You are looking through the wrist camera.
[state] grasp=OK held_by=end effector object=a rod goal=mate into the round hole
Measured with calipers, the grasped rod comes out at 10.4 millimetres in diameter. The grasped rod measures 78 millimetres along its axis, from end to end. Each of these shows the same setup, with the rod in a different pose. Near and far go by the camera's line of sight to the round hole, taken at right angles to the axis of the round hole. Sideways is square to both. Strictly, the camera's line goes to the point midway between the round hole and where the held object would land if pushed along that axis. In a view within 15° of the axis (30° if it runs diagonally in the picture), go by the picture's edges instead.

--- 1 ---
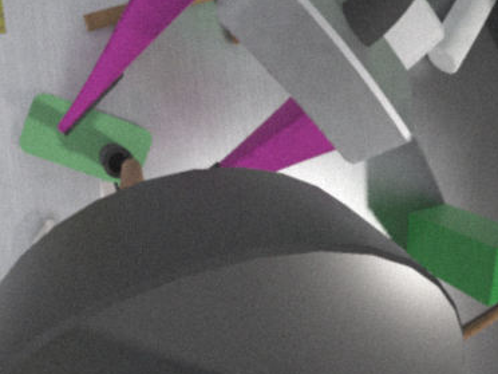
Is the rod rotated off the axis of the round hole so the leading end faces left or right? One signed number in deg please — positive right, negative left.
8
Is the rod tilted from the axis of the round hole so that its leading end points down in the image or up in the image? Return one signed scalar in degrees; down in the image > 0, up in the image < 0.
0
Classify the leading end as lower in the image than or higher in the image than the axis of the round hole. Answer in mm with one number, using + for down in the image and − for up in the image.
2.5
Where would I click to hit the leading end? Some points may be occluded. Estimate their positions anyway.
(131, 168)
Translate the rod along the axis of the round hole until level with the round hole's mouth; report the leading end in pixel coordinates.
(130, 167)

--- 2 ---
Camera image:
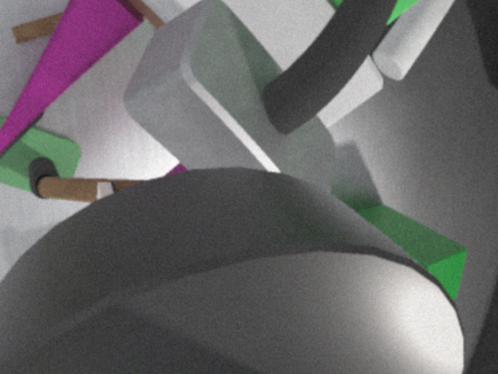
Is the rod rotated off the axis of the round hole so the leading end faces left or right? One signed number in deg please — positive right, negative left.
-24
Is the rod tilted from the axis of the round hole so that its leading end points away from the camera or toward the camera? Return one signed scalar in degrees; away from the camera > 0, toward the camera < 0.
8
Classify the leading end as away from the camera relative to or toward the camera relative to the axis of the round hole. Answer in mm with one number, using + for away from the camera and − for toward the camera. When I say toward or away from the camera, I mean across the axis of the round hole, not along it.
-1.5
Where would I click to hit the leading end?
(47, 187)
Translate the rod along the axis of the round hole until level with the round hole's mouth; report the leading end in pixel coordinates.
(46, 181)

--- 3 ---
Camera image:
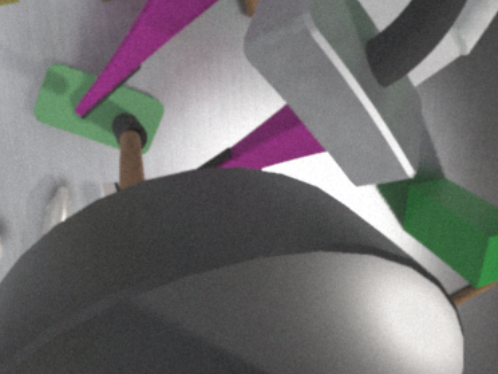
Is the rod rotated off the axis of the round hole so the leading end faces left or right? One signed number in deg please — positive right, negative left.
7
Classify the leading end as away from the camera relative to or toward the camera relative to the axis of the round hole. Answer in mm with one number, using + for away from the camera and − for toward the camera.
-3.3
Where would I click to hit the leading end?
(130, 140)
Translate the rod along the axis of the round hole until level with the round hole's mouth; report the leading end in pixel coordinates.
(126, 134)

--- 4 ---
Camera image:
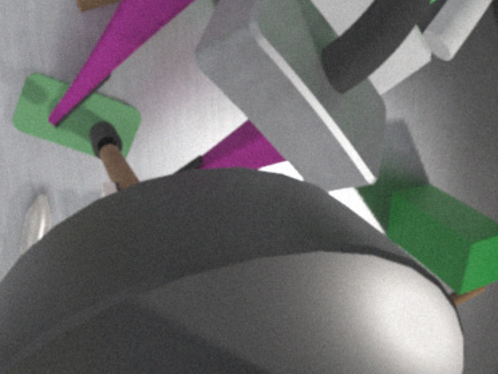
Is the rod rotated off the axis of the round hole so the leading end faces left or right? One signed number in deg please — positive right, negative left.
-2
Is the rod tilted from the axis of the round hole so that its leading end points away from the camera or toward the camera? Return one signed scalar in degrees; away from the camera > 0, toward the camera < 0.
2
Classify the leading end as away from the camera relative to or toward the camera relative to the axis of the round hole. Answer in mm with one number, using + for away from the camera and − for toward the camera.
0.2
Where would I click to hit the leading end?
(109, 154)
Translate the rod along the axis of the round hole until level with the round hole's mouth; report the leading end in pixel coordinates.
(107, 147)

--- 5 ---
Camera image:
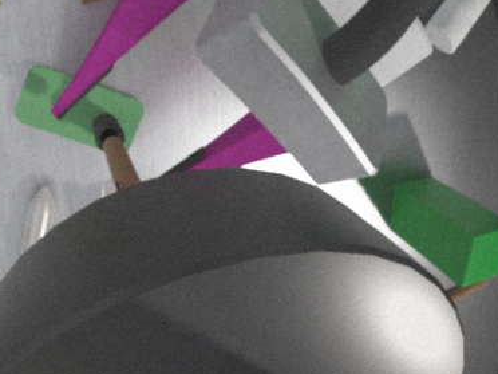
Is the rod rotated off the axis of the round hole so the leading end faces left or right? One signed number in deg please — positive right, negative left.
0
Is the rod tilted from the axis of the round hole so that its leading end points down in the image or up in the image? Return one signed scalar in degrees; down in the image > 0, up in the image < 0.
0
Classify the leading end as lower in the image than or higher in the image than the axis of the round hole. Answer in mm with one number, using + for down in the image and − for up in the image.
0.0
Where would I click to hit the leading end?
(113, 146)
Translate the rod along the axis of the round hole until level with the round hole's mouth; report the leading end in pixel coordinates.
(110, 138)

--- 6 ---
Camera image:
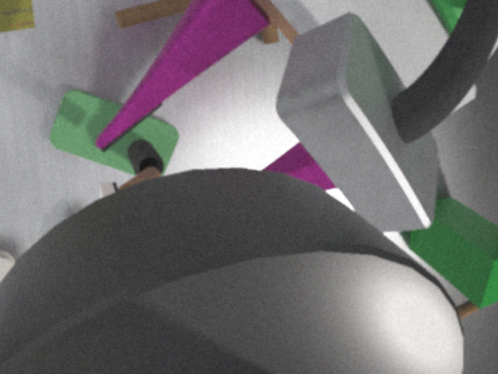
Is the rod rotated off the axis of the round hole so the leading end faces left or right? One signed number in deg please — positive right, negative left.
7
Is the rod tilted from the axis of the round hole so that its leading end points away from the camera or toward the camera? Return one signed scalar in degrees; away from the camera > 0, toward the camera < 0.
19
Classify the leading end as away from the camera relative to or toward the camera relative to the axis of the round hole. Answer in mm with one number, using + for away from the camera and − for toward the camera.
0.7
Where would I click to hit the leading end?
(151, 177)
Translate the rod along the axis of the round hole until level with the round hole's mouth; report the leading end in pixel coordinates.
(147, 169)

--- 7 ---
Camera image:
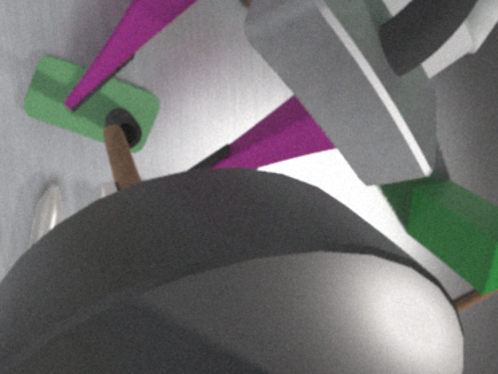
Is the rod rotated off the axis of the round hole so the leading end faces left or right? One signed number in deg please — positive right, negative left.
0
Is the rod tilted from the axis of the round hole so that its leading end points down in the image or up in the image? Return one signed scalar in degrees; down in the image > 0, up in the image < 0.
-5
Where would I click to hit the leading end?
(113, 134)
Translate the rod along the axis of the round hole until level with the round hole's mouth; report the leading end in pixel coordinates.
(112, 133)

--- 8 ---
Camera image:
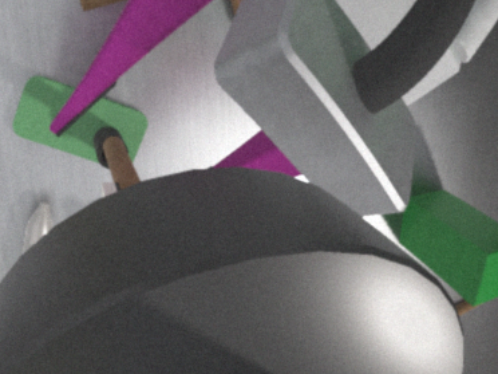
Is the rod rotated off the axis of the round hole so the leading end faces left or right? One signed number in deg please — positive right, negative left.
0
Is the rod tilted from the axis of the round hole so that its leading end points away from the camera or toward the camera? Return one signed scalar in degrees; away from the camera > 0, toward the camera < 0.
0
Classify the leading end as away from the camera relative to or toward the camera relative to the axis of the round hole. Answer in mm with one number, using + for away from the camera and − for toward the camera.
-4.1
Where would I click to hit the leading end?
(113, 146)
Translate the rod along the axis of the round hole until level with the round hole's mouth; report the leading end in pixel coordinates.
(113, 146)
